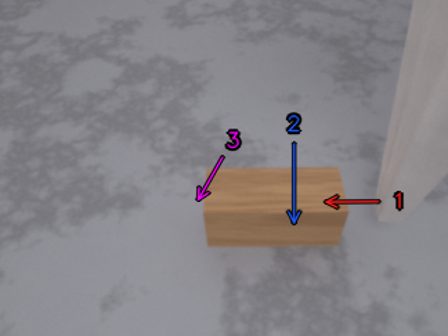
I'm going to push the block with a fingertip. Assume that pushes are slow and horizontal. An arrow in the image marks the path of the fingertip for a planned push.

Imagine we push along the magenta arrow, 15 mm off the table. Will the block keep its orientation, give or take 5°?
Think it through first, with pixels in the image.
The push goes from (222, 156) to (198, 199).
In the image, it goes mostly down.
The center of mass is at (272, 207).
The push's line passes left of the center of mass.
Pushing down, left of the center of mass, turns it counterclockwise.
Answer: No
